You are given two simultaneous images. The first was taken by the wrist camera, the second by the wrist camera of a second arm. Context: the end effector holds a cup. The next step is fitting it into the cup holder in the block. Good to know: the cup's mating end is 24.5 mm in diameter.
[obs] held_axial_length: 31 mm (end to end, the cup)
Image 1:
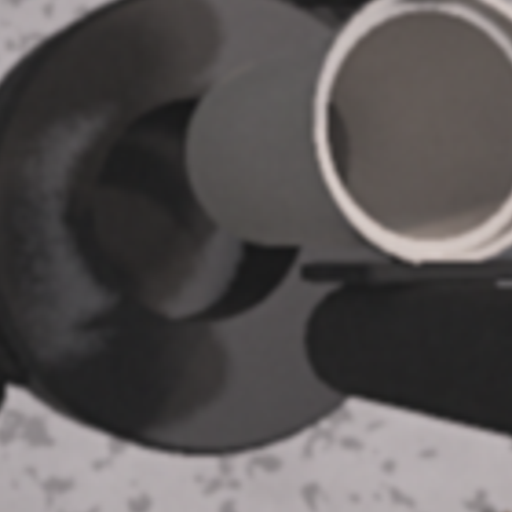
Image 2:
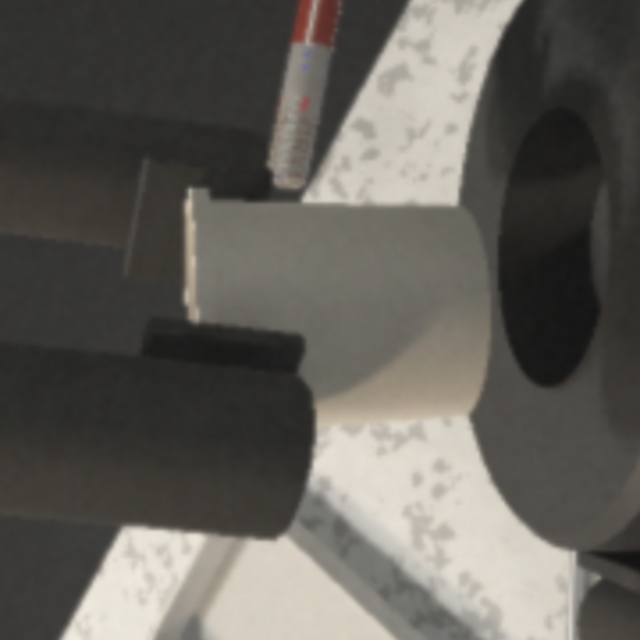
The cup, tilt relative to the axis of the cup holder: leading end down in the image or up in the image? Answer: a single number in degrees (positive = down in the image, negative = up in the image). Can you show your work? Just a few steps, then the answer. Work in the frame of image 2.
Leading end at x=456, y=311
30 mm back along its center line: x=199, y=319
If it were straight, that would be at x=199, y=312
The difference has a component of 7.2 px down in the image
At about 8.52 px/mm, that's 7.2 / 8.52 = 0.8 mm
Its back end leans asin(0.8 / 30) = 2° that way, so its leading end points up in the image
So: -2
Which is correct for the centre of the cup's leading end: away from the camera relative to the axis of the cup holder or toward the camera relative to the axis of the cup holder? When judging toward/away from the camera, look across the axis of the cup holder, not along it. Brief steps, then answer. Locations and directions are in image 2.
Image 2: leading end at x=456, y=311, cup holder at x=546, y=249
Image 1: leading end at x=270, y=154, cup holder at x=202, y=209
Let g be the gap along the axis, d the offset away from image 2's camera, and s the offset downward in image 2
s ≈ 7.2 mm
In image 2 it looks 9.4 mm out along the axis: 0.93 g + 0.37 d - 0.01 s = 9.4
In image 1 it looks -6.5 mm across the axis (down is positive): 0.84 d - 0.54 s = -6.5
Solving: g = 11.4 mm, d = -3.1 mm
So: toward
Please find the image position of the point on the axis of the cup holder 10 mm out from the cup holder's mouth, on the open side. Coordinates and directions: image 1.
x=239, y=205
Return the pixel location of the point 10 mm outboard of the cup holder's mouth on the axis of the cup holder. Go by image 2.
x=461, y=250
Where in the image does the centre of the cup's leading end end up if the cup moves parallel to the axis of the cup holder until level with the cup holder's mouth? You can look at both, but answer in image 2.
x=554, y=311
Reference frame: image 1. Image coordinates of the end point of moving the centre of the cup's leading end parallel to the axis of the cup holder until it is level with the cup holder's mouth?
x=226, y=162
